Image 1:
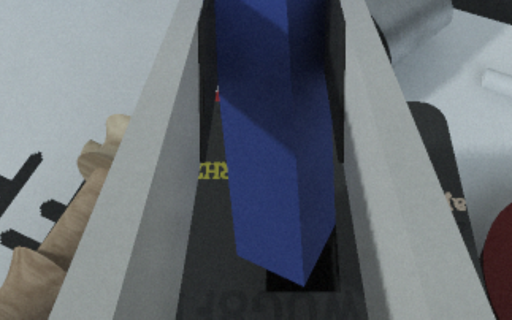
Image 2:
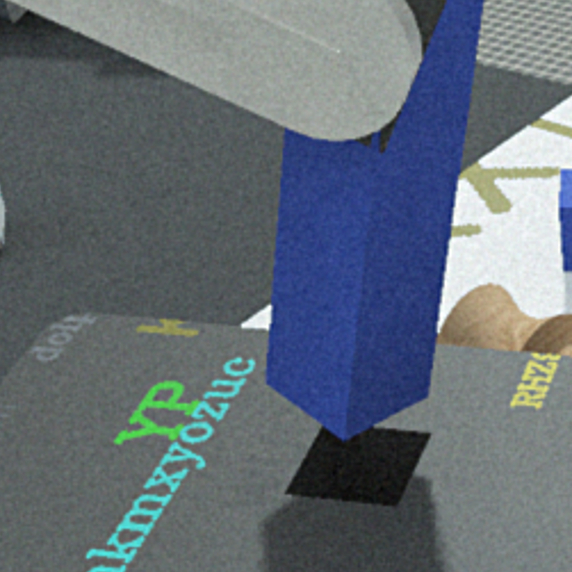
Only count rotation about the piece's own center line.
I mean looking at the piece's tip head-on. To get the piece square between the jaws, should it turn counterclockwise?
no
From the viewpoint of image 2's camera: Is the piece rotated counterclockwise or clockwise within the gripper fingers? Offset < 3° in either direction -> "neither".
clockwise
